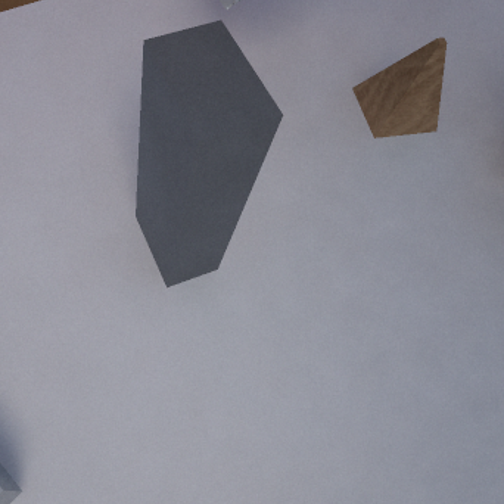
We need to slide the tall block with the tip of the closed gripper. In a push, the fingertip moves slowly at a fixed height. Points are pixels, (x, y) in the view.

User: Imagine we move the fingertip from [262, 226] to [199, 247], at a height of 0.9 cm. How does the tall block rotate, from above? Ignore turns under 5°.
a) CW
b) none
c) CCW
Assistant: a
